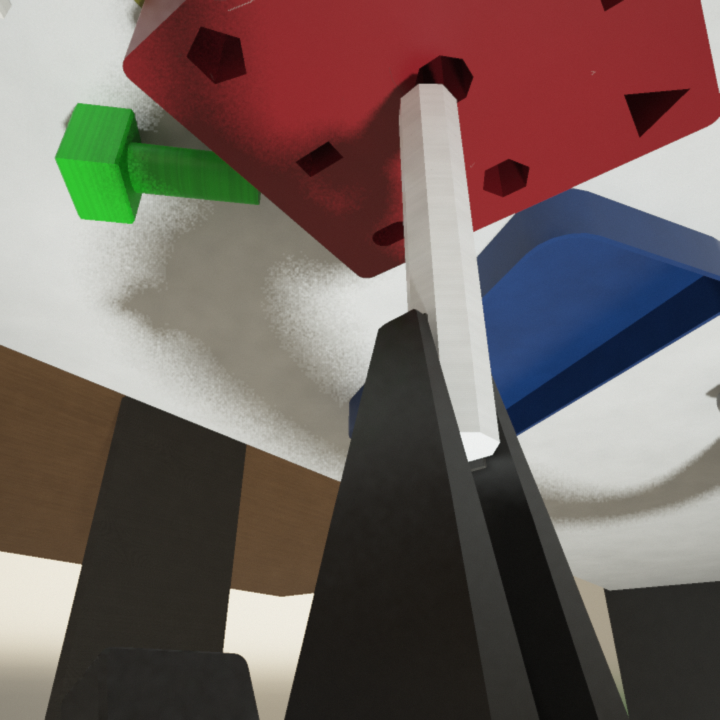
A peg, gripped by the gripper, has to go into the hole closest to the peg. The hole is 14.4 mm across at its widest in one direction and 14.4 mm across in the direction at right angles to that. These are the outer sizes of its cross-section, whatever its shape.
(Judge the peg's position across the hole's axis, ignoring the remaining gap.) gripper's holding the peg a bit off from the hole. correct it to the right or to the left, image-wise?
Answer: to the right

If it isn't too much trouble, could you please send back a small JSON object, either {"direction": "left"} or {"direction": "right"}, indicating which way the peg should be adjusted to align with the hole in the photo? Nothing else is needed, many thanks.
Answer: {"direction": "right"}

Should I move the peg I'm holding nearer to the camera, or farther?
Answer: I should move it nearer.
